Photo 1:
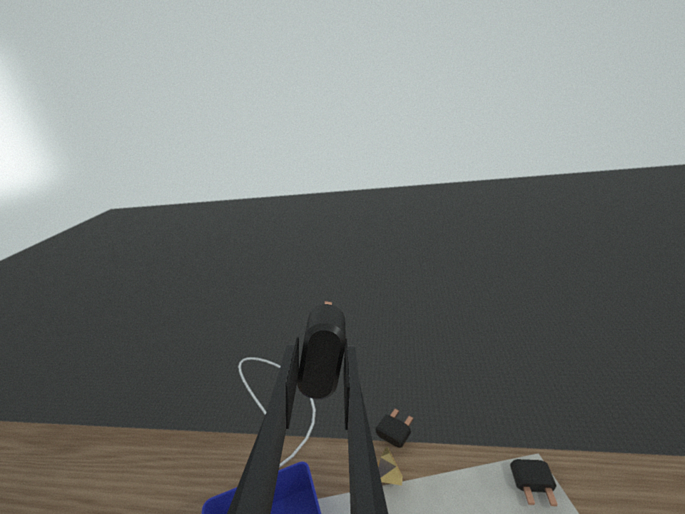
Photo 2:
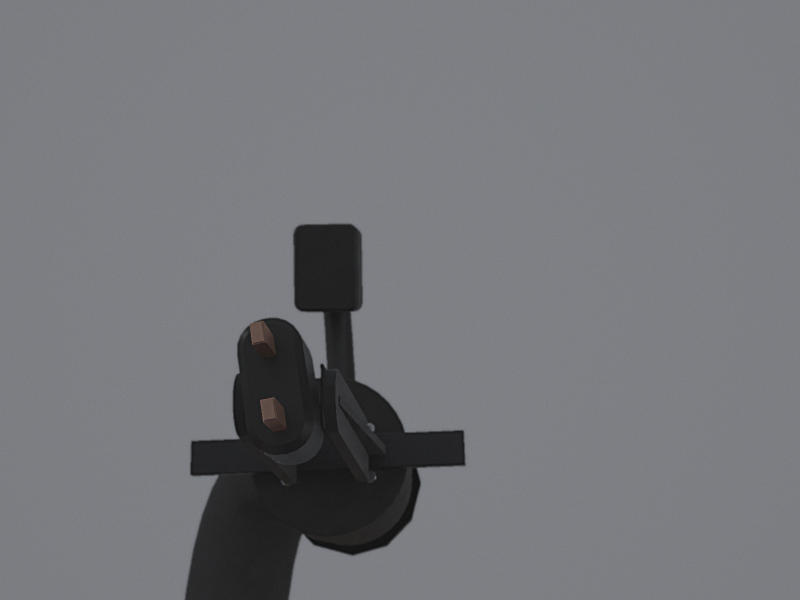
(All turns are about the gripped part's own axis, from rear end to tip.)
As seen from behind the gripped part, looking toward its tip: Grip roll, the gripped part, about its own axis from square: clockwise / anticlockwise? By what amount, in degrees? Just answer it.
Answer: 8 degrees clockwise

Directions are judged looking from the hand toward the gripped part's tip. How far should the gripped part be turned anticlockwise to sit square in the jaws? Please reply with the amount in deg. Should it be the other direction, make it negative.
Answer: 8

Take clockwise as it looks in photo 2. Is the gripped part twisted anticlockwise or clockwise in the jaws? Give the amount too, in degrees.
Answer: 8 degrees anticlockwise
